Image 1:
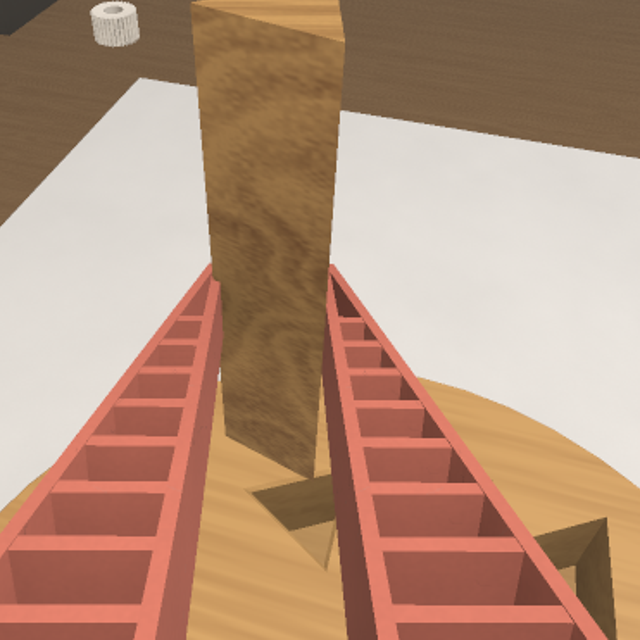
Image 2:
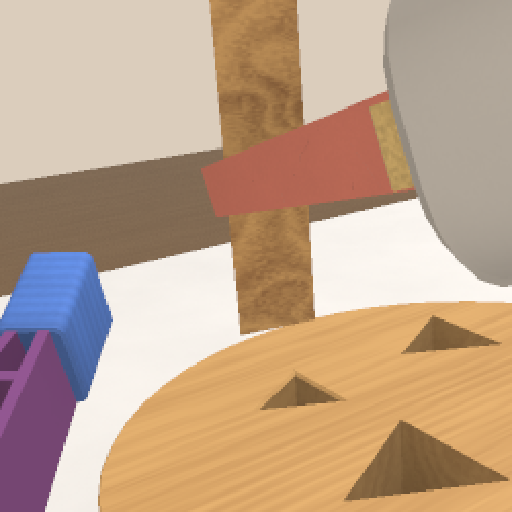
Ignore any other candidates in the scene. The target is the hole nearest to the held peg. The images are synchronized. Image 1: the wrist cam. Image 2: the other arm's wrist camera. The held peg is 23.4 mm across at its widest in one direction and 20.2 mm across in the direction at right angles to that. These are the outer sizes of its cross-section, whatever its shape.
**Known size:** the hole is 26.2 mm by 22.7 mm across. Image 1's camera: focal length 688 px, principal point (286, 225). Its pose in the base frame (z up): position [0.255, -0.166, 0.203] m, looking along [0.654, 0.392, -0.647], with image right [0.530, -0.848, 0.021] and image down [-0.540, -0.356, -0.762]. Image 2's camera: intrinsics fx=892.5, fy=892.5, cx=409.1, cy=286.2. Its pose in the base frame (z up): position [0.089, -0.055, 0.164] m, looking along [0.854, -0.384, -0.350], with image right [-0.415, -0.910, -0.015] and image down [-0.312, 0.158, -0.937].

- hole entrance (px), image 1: (306, 505)
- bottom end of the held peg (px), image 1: (283, 435)
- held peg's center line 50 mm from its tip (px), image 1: (285, 286)
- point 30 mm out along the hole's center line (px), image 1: (312, 440)
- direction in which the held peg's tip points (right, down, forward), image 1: [-0.01, 0.76, 0.65]
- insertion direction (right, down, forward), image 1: [-0.02, 0.76, 0.65]
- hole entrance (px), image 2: (298, 393)
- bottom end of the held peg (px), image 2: (271, 319)
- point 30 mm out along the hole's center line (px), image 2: (292, 305)
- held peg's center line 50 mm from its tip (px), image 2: (258, 156)
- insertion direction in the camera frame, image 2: [0.02, 0.94, 0.35]
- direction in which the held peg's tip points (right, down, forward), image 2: [0.02, 0.93, 0.36]
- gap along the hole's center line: 26.9 mm
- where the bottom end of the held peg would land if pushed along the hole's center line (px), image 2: (277, 399)
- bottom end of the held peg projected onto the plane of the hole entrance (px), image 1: (281, 494)
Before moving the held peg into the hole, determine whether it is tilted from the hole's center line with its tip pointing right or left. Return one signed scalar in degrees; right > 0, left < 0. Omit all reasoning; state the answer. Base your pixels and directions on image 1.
1
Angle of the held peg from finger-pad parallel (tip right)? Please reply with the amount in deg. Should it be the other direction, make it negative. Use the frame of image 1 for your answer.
1
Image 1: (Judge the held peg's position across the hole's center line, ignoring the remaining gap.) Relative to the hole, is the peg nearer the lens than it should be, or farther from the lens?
Farther
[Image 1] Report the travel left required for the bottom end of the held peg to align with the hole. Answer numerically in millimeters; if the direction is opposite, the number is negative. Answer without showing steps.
-6.8
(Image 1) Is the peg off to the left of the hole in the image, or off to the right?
It's off to the left.
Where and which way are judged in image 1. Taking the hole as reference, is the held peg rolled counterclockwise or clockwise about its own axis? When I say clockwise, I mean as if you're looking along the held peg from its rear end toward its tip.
counterclockwise
